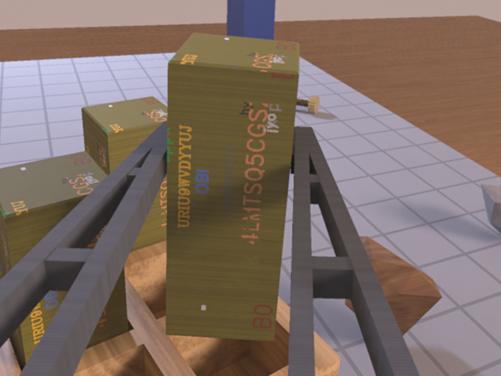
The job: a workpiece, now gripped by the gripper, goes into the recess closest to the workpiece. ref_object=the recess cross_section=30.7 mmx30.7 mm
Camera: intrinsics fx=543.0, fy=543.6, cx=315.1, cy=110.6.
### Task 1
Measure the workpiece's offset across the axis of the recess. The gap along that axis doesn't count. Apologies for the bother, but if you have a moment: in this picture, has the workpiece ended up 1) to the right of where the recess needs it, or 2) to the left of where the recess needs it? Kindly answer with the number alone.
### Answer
2
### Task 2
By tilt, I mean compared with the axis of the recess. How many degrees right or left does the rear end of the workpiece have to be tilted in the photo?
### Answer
1.7° left.
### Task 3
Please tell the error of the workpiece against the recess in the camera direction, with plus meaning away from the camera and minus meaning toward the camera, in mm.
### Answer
-2 mm
